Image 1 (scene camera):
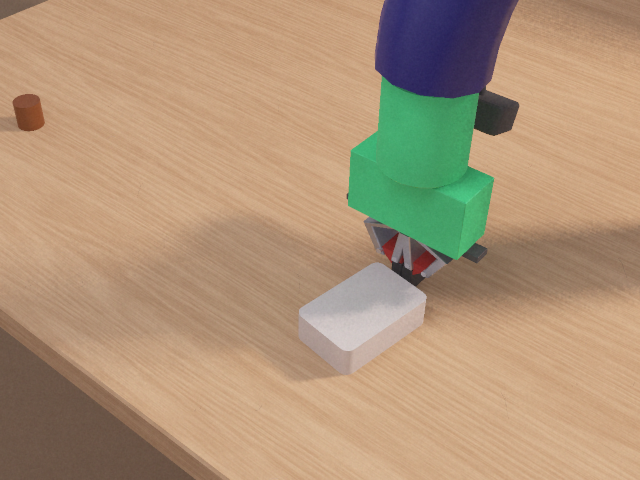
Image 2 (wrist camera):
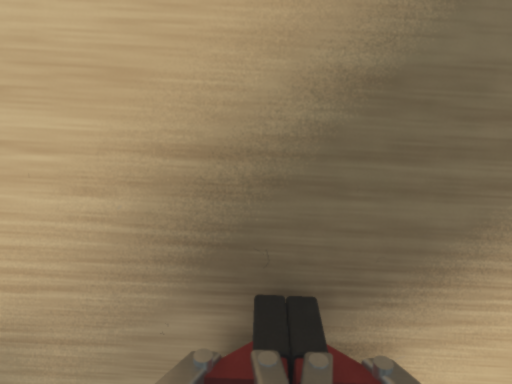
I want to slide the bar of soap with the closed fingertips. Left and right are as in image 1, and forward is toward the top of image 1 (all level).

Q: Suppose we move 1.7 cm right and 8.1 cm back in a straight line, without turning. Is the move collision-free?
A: No.
